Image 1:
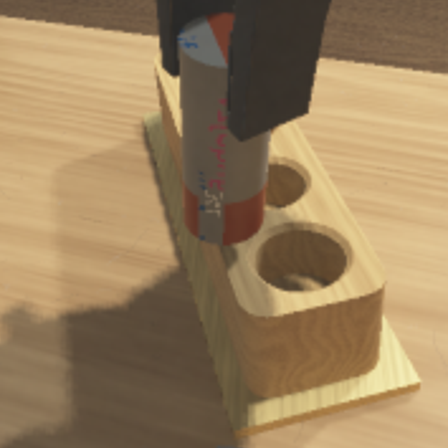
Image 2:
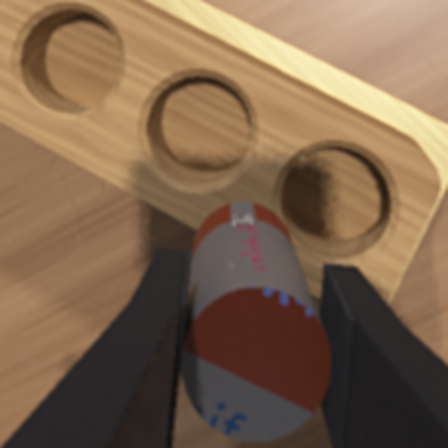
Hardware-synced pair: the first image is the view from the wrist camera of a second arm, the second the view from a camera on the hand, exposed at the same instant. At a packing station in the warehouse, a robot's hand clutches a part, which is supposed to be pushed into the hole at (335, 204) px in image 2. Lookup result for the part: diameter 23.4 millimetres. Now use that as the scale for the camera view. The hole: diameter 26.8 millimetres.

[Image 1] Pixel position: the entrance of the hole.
[300, 255]

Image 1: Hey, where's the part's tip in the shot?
[223, 215]

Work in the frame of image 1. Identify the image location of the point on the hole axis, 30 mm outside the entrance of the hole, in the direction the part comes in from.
[299, 169]

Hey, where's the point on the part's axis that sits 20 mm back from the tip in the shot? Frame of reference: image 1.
[225, 163]

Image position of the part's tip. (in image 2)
[242, 252]

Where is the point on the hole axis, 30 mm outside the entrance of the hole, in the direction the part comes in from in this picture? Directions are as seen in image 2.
[335, 235]

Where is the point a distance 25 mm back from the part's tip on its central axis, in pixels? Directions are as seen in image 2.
[247, 289]

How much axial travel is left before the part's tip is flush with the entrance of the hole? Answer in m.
0.0081 m

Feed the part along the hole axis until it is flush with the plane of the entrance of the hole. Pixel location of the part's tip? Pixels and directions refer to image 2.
[246, 243]

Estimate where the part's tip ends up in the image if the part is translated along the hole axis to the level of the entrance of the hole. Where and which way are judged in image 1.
[225, 236]

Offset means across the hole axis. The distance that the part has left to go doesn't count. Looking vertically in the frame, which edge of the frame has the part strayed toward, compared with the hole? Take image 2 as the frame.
The bottom edge

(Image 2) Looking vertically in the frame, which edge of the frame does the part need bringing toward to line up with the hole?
The top edge

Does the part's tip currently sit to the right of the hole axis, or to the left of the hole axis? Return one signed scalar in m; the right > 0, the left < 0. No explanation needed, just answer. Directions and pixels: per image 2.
-0.0214

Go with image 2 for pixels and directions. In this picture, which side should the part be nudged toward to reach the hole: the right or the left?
It should be nudged toward the right.

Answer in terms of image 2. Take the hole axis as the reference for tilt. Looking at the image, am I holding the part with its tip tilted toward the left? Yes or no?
Yes

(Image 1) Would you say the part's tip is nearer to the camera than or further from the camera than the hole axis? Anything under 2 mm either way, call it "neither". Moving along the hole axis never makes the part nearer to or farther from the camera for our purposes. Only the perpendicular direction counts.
Further

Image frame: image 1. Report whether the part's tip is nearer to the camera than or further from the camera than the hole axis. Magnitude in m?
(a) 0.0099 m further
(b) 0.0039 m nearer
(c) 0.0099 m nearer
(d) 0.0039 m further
a

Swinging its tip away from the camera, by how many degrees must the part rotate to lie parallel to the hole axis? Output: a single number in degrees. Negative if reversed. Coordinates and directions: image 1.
-7.3

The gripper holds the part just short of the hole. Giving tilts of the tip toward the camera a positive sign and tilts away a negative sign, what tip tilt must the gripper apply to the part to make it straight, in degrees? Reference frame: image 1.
+7.3°
